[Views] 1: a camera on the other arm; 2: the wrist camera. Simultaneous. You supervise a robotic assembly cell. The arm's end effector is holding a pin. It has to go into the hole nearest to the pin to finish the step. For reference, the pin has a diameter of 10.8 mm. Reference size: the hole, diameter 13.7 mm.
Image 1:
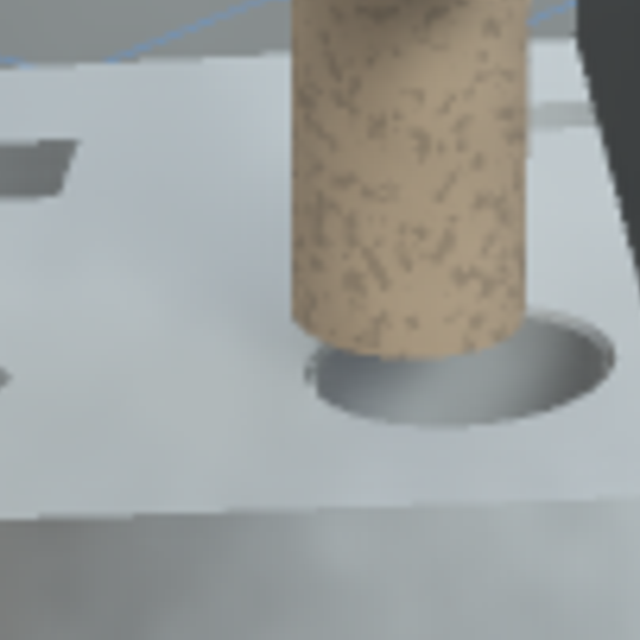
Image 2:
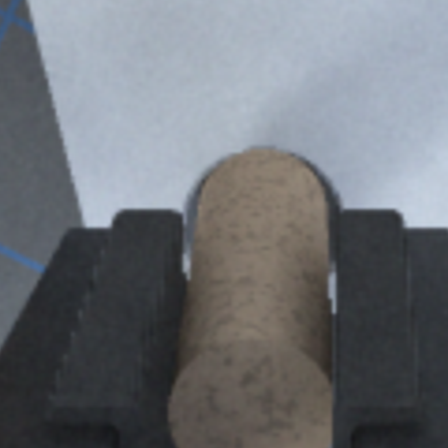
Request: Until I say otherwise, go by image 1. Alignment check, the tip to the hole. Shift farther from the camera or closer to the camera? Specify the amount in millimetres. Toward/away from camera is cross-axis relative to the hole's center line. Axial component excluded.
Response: 1 mm closer
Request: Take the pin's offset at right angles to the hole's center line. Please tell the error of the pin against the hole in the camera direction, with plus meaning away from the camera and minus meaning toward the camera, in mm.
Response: +1 mm
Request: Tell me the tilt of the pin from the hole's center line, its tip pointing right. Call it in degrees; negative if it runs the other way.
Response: -5
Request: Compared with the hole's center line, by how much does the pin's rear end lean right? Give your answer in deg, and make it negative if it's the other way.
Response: 5
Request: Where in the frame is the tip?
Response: (407, 312)
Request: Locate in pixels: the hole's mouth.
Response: (459, 362)
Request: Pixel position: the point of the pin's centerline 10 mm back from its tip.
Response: (409, 110)
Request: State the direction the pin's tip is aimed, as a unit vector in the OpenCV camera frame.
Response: [0.01, 0.96, 0.28]
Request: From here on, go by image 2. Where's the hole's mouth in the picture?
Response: (263, 228)
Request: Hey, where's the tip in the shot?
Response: (262, 210)
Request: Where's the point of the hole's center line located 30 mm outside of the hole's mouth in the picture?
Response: (246, 346)
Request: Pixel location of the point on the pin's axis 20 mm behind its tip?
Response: (258, 301)
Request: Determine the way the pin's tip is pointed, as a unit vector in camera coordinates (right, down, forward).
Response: [-0.02, -0.41, 0.91]
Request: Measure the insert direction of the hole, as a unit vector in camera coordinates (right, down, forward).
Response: [0.00, -0.33, 0.94]
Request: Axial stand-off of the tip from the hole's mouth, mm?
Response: 2 mm
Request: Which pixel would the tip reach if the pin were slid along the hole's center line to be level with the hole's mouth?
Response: (264, 202)
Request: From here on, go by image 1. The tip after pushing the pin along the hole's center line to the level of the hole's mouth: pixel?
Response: (411, 360)
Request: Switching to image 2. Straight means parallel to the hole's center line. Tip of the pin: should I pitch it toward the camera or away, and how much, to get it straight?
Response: Away, 4°
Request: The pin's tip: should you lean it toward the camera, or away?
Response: away
